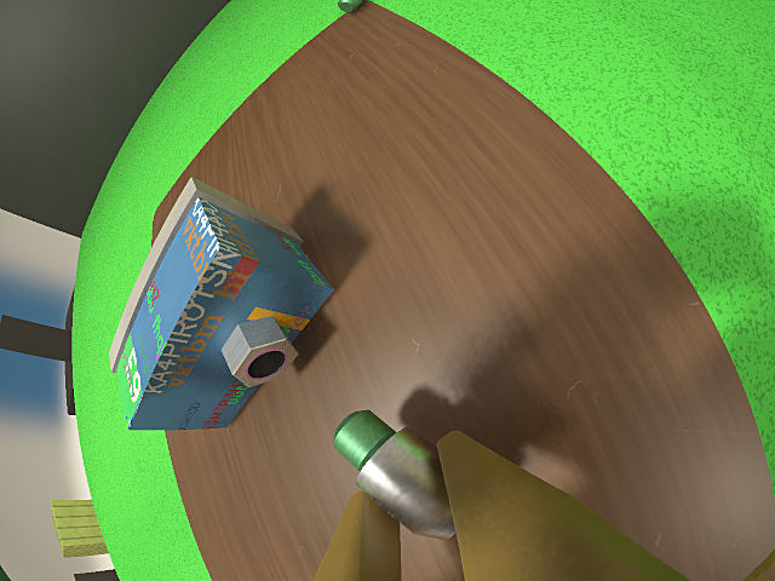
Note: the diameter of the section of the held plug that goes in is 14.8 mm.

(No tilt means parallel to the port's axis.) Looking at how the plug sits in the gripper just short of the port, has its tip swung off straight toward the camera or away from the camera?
Its tip has swung 6° away from the camera.
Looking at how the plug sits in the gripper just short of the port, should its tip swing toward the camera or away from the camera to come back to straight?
Its tip should swing 6° toward the camera.
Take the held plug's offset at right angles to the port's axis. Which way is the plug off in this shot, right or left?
It's off to the right.
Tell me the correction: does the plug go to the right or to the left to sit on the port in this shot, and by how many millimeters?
To the left, 11.4 millimeters
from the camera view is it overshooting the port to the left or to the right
to the right
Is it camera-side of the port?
Yes.
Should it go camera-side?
No.
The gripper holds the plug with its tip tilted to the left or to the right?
The tip is tilted to the left.
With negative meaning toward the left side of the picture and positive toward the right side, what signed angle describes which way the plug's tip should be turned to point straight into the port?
+11°
